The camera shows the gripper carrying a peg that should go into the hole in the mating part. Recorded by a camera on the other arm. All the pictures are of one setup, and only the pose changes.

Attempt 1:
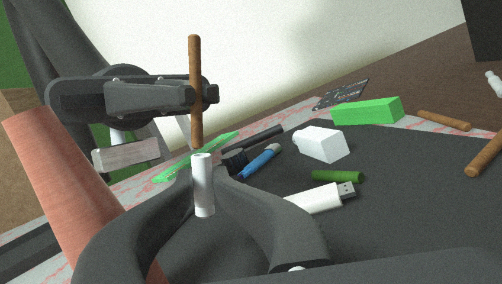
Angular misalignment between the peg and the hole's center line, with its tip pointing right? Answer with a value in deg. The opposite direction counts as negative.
-2

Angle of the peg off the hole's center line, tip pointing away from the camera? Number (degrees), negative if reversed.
+1

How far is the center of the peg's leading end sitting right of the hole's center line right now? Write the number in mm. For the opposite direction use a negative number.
-1.5

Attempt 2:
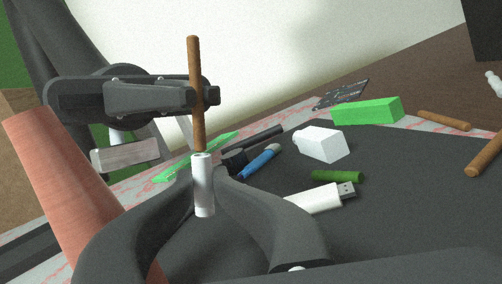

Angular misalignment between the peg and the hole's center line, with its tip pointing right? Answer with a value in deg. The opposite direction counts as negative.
0

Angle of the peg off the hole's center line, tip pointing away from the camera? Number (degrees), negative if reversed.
0

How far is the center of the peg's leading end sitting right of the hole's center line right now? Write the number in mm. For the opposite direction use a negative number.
0.0

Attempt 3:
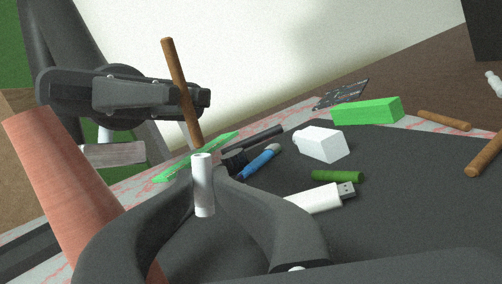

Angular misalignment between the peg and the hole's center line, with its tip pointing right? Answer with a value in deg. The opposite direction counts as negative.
+13

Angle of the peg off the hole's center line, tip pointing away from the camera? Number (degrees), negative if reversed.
+6

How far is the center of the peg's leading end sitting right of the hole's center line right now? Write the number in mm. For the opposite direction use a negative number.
-0.2

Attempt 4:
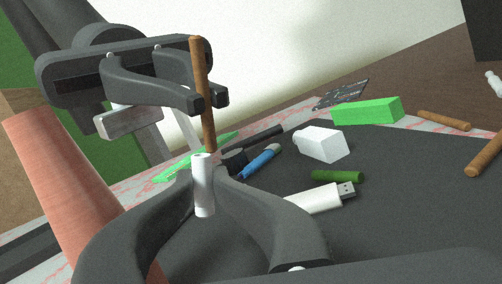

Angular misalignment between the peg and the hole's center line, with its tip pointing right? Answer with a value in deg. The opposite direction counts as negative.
+4

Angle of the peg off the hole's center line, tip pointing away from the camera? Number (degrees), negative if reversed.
+16

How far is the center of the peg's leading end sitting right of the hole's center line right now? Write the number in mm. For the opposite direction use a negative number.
+5.7

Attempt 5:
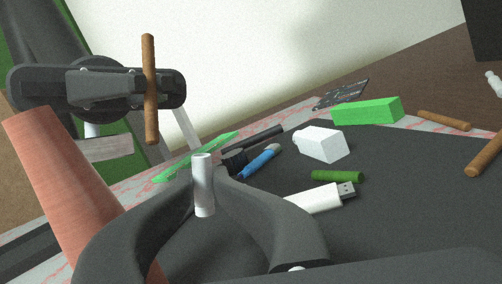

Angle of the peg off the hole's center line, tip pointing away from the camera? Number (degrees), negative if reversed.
-23

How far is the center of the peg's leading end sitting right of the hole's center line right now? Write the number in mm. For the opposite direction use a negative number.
-22.5

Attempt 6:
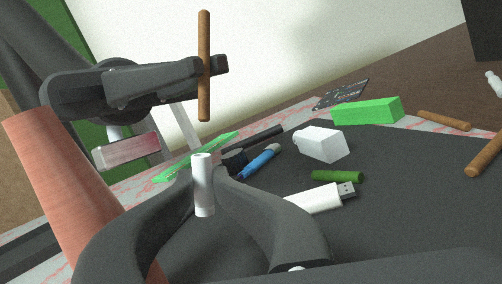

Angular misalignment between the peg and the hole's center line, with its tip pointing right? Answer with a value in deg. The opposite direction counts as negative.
-4

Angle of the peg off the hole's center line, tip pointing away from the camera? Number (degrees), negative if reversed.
-10

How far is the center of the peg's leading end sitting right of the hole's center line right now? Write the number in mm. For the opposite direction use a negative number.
+2.8

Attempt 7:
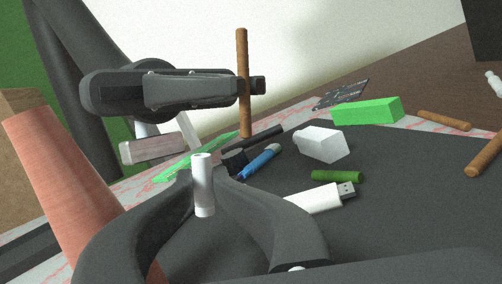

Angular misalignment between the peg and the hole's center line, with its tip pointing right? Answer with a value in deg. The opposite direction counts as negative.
0

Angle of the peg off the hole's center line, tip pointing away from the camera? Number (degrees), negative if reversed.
0

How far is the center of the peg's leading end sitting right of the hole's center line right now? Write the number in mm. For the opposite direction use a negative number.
+24.4
